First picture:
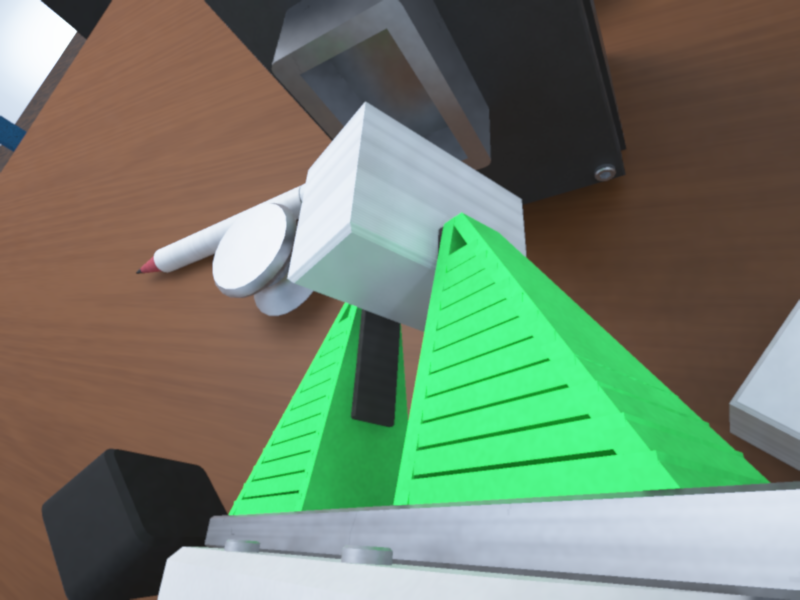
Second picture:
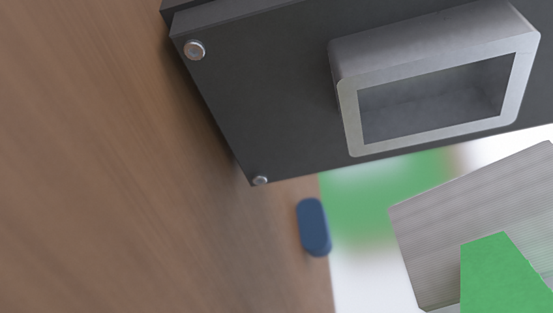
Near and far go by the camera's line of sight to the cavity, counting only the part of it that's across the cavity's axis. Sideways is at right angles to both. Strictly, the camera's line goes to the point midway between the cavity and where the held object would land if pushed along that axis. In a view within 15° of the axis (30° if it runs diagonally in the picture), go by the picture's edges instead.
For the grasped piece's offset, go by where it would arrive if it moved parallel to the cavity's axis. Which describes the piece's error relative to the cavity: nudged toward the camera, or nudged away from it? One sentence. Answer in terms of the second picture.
It's nudged away from the camera.
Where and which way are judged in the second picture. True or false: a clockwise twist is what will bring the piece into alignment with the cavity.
True
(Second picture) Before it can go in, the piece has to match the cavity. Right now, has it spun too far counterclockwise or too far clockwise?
counterclockwise
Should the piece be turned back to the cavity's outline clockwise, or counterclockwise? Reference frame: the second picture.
clockwise
